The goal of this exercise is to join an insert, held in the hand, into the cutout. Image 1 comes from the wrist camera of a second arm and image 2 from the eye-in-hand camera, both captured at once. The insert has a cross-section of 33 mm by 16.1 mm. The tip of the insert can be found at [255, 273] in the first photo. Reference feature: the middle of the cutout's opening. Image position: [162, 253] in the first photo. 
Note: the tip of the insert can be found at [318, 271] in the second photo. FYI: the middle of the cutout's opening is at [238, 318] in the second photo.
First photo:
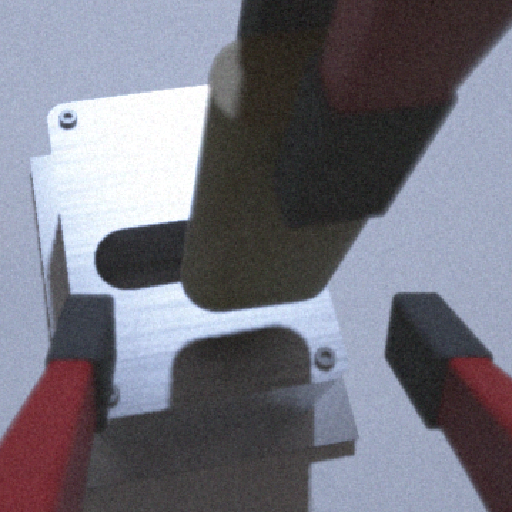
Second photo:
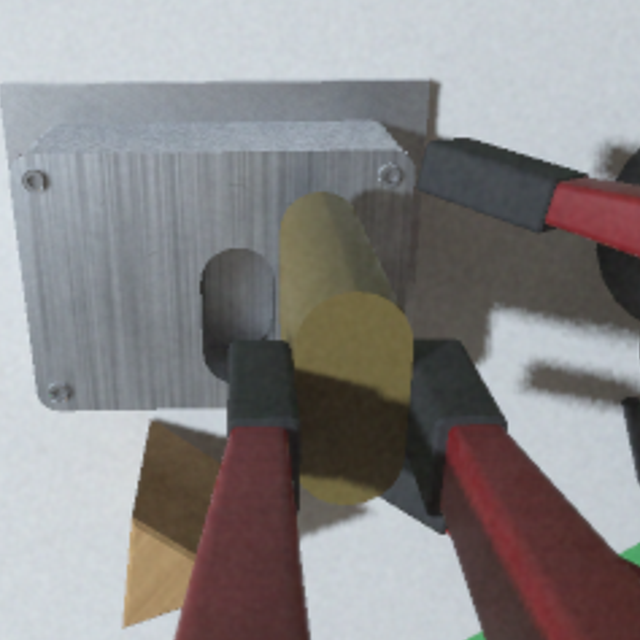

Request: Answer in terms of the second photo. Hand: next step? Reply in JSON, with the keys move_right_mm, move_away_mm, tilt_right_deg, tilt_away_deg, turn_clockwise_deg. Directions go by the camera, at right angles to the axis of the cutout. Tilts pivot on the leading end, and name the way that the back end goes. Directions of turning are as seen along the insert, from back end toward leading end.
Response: {"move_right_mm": -18.4, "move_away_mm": 15.5, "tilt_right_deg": 0, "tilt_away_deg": 2, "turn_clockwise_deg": -1}
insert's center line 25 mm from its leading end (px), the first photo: [278, 214]
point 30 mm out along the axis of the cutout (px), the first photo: [163, 188]
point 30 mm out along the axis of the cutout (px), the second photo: [238, 375]
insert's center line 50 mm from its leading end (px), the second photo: [343, 371]
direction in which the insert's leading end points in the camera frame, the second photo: [-0.01, -0.39, 0.92]
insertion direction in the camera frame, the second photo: [-0.02, -0.42, 0.91]
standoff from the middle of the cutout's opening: 18 mm
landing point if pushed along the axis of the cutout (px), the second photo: [312, 245]
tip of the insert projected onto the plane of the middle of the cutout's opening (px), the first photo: [245, 304]
